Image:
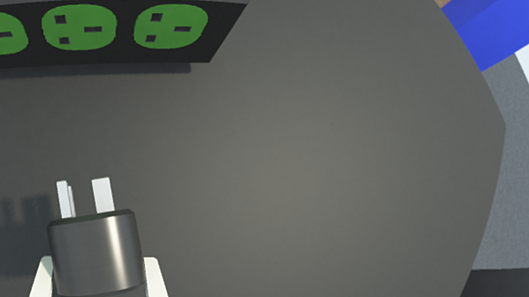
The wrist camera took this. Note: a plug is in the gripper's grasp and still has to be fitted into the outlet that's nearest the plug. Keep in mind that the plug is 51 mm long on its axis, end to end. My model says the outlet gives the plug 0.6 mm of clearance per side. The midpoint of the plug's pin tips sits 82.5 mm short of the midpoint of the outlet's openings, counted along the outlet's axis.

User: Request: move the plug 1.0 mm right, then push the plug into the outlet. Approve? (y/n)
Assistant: No. That move goes the wrong way. Tilt the plug's back end 7 degrees left, pivoting on its tip. Shift the plug 1.0 mm left. Then slide it straight in.
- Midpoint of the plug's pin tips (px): [84, 181]
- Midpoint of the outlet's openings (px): [79, 30]
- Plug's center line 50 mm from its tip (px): [102, 284]
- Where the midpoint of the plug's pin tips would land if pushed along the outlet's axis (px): [81, 30]
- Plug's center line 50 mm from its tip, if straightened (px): [88, 285]
